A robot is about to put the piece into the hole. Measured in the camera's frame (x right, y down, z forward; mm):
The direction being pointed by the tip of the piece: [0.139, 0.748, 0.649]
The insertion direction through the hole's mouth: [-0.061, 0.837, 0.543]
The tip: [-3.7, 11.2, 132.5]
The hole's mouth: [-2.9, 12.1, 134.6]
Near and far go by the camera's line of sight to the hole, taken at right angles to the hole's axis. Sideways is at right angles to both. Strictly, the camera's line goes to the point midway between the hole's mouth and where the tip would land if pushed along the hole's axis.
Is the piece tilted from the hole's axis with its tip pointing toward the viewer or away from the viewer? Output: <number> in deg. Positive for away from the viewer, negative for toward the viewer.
+8.2
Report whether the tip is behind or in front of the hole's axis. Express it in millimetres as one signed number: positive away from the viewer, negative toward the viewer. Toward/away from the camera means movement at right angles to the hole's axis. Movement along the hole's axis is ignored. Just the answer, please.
-1.3
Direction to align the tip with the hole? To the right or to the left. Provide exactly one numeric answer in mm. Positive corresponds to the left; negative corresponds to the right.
-0.9
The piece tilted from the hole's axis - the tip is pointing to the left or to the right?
right
